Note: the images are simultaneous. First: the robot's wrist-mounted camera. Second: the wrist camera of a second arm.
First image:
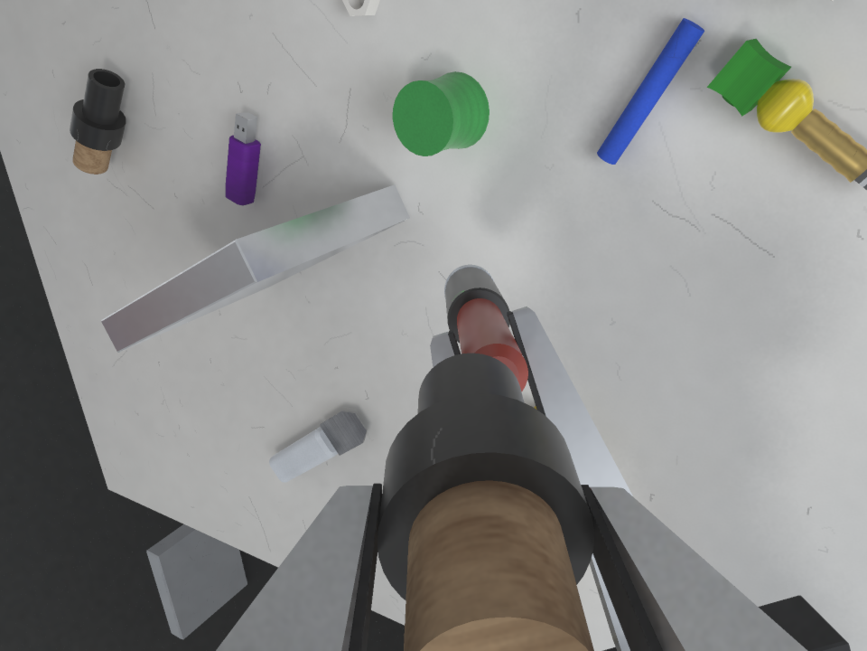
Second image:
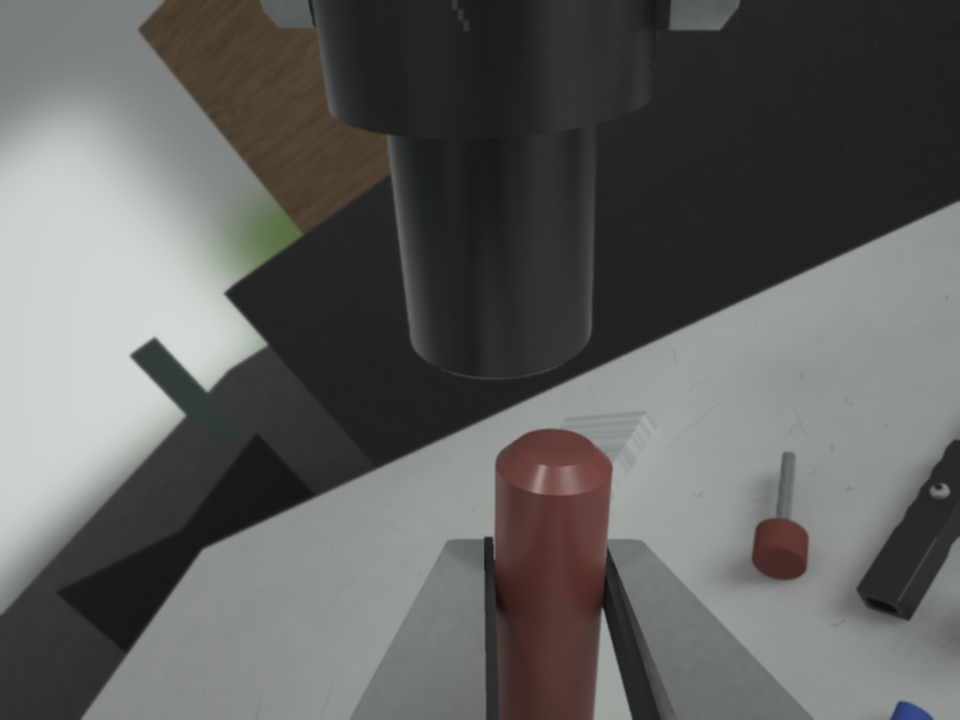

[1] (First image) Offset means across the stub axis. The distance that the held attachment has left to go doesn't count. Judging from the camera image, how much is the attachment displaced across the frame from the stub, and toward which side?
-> 6 mm toward the left

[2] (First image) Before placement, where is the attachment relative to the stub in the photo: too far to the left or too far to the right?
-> It's too far to the left.

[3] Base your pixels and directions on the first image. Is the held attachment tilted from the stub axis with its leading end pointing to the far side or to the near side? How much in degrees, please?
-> Near side, 10.4°

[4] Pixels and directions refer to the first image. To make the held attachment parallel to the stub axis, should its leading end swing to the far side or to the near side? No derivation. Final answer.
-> Far side
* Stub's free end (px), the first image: (497, 377)
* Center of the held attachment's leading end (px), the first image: (469, 399)
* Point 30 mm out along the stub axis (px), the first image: (515, 434)
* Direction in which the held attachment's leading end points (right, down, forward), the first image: [0.00, -0.38, 0.92]
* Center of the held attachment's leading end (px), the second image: (500, 330)
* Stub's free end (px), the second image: (554, 446)
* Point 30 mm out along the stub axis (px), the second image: (567, 143)
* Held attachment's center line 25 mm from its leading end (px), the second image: (488, 62)
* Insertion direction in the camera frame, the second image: [0.00, 0.93, 0.38]
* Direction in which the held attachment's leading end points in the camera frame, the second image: [0.05, 0.84, 0.53]
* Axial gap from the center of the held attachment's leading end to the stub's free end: 12 mm
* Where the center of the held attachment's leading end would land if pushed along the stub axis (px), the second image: (499, 440)
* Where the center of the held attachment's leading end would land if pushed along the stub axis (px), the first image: (466, 379)
